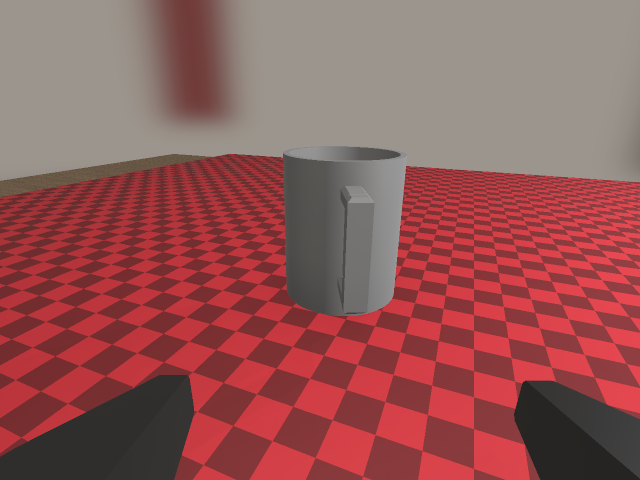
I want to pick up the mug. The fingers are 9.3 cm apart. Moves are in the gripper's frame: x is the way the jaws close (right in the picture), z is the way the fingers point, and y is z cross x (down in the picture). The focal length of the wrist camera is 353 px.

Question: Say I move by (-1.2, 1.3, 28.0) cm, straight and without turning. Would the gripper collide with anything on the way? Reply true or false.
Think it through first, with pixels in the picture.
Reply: Path of the gripper's tip: (354, 395) to (319, 198)
Height above the table: 3.9 cm to 2.6 cm
After 13.3 cm, the body of the gripper hits the mug at (343, 303).
Answer: true

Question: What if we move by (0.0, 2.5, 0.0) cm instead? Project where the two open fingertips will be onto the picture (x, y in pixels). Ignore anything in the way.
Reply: (201, 455) and (501, 460)

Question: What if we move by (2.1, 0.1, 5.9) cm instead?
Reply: (286, 295) and (497, 298)

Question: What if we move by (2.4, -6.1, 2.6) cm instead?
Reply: (278, 163) and (598, 167)

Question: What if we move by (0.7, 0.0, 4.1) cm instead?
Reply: (246, 314) and (483, 318)

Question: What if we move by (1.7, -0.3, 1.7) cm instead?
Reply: (259, 348) and (544, 353)

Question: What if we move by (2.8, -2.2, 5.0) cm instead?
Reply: (299, 254) and (536, 257)
